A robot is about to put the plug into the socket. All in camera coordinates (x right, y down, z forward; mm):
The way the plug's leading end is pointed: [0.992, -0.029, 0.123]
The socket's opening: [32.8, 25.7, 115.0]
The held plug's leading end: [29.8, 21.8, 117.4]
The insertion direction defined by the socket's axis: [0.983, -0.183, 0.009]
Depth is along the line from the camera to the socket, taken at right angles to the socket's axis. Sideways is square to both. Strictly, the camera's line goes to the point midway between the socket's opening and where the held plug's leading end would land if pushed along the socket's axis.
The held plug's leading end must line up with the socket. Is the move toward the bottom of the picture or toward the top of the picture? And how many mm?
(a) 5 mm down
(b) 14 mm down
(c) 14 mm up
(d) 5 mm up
a
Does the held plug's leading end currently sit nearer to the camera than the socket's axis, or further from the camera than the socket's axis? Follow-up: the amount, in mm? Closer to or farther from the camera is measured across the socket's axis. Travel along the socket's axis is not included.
1 mm further
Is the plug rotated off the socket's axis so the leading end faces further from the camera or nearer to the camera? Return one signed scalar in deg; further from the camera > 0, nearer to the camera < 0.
9
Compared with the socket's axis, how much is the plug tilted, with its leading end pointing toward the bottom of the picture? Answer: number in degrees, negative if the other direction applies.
7
